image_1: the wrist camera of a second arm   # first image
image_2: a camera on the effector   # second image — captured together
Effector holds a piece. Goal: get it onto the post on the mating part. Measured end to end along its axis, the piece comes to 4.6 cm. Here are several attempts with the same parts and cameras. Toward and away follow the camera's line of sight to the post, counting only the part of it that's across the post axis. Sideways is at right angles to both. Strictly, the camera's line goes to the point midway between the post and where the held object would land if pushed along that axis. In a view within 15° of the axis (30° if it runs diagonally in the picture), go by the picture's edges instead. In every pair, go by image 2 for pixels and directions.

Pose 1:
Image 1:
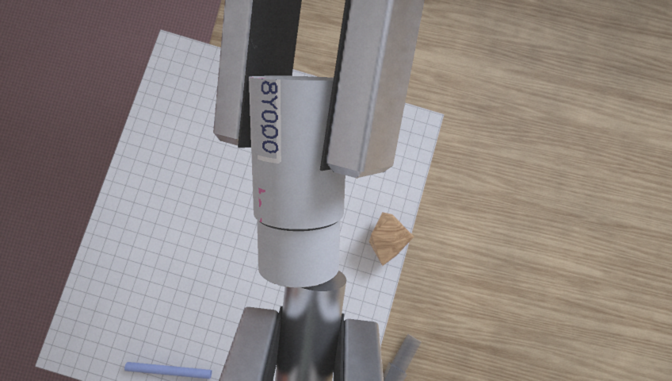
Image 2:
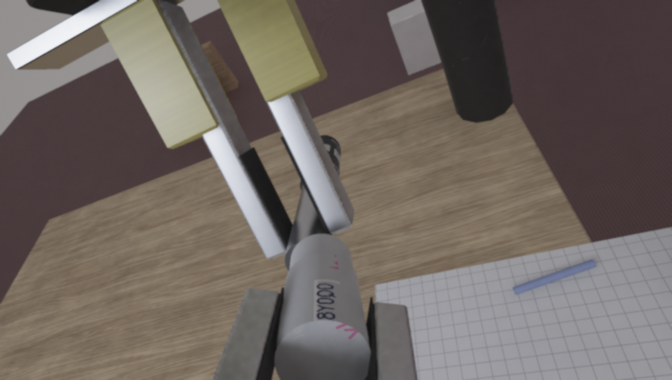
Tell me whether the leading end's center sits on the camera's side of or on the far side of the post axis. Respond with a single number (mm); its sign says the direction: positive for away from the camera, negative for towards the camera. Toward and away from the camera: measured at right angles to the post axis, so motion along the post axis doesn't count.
-1.5
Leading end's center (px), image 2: (321, 261)

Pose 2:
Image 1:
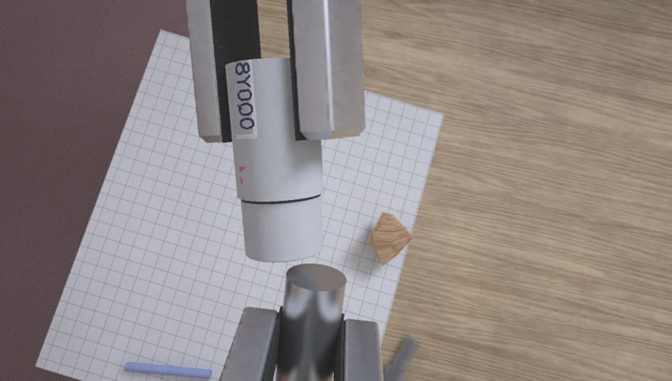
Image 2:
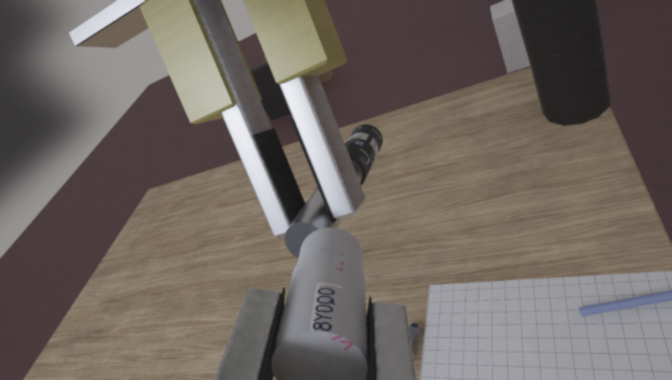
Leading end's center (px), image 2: (331, 253)

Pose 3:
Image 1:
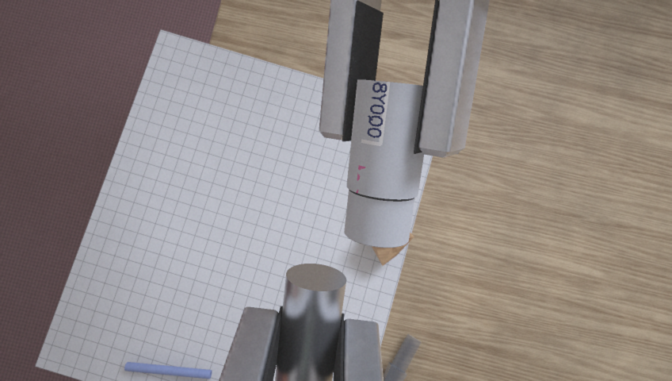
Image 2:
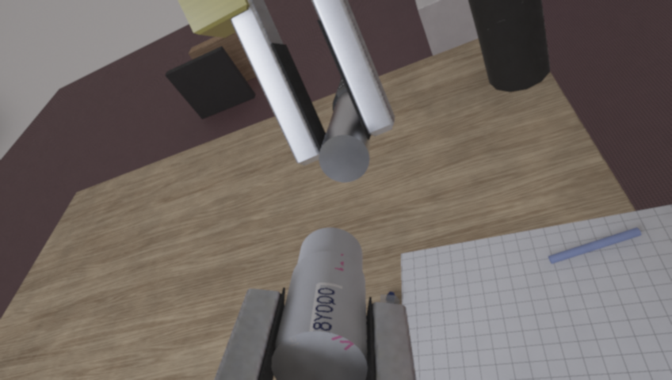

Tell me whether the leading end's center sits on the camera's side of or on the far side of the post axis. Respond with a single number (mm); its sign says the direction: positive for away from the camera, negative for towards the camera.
+32.1
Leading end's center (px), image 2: (331, 253)

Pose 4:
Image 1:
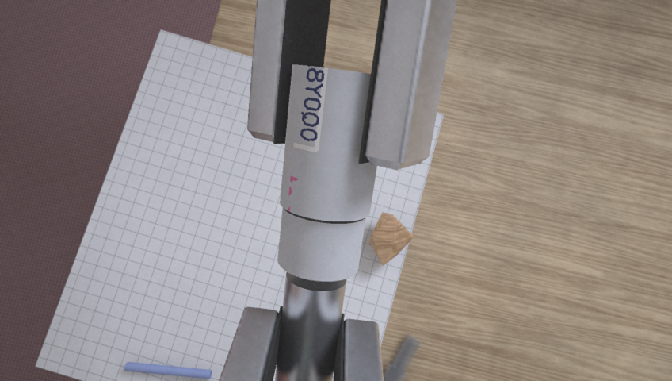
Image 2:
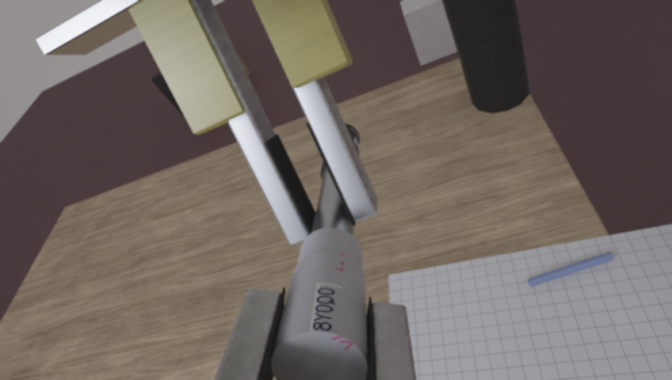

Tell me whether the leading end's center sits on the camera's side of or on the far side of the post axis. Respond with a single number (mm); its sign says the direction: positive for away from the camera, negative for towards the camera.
0.0
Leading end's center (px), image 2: (331, 253)

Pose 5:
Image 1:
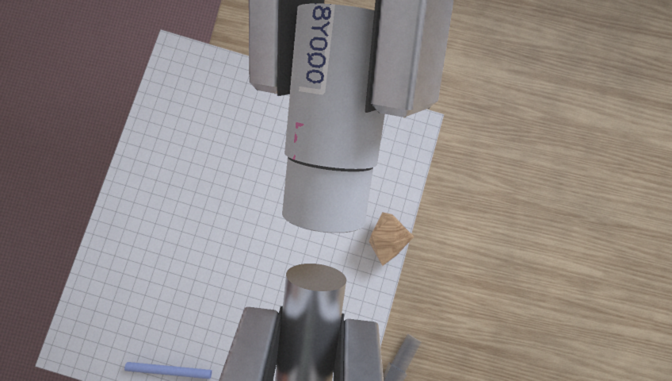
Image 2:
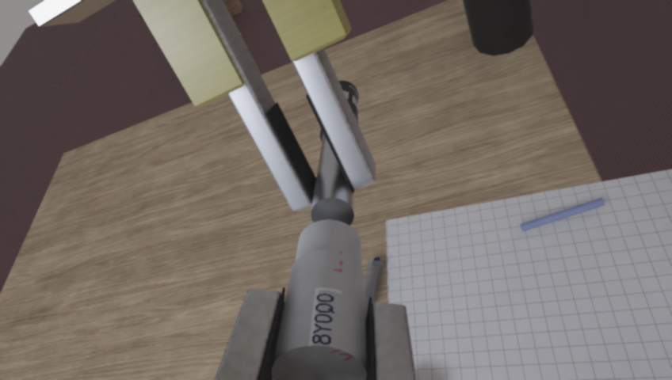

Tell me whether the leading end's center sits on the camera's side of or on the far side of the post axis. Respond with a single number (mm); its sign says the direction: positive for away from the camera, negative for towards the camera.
-0.1
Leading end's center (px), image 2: (329, 244)

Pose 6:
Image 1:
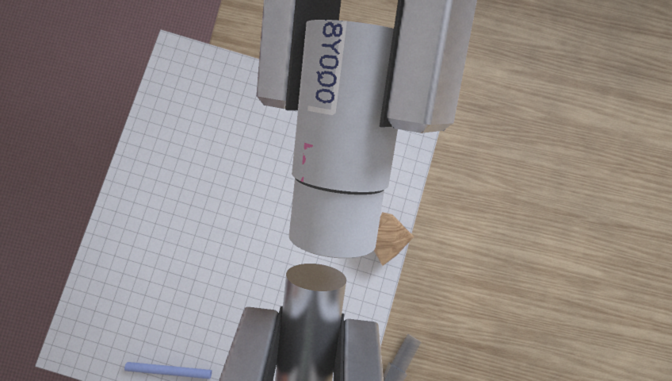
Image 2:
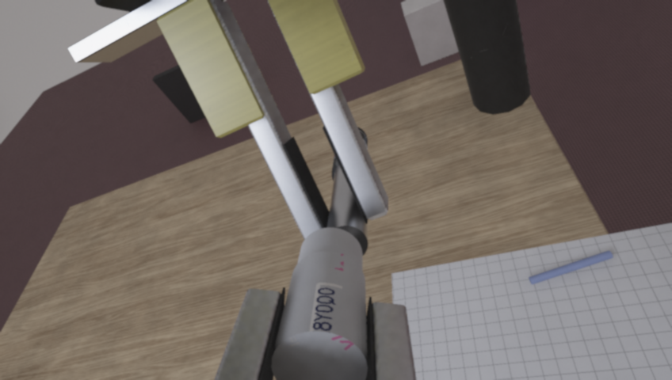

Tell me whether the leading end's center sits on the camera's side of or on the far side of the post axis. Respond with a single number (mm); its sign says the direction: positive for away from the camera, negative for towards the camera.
-3.5
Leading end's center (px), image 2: (331, 253)
